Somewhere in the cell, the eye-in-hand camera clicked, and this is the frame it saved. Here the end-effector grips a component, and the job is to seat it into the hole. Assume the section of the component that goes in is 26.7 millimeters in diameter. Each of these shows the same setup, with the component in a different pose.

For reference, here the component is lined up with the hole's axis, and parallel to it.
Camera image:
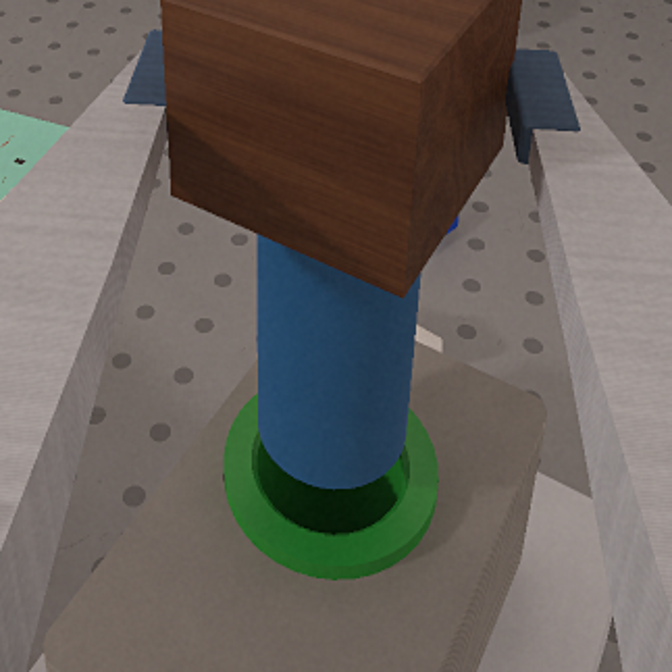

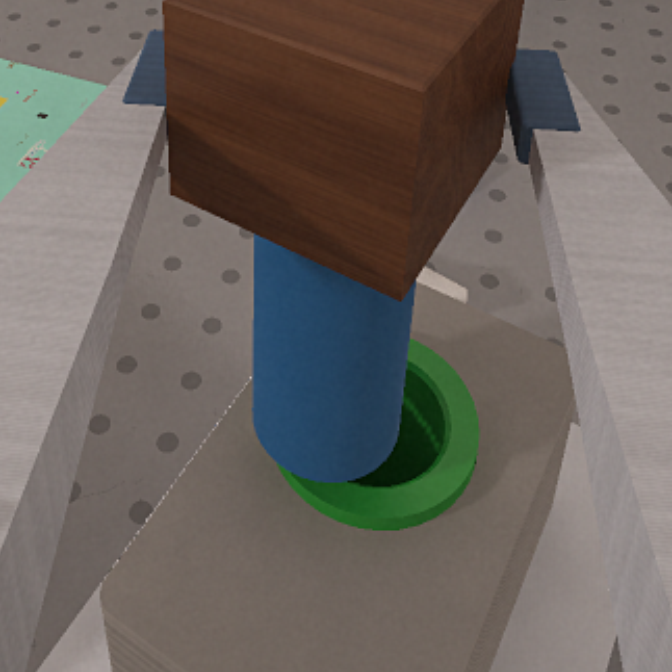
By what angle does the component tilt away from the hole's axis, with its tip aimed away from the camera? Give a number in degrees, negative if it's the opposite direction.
-2

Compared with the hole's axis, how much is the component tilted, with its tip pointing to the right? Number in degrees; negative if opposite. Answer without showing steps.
-1

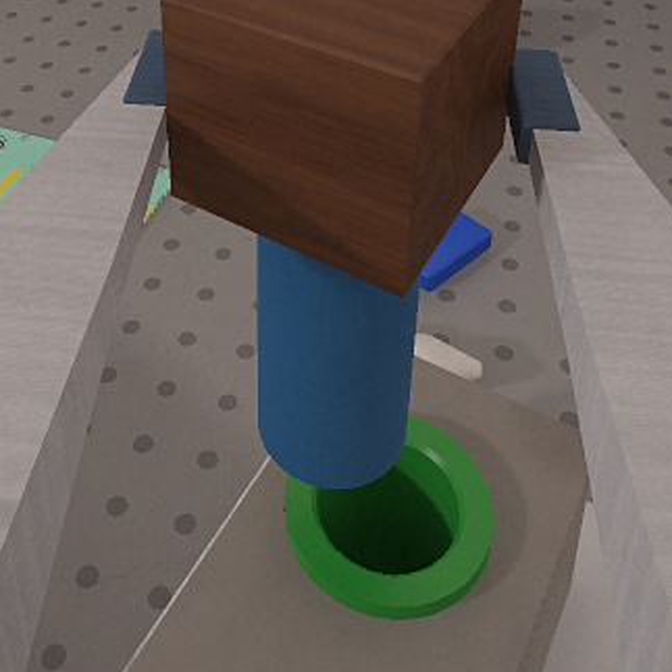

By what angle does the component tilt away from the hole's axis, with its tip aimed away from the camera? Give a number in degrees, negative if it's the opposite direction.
0

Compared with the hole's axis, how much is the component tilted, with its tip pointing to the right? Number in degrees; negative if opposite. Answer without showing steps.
-1
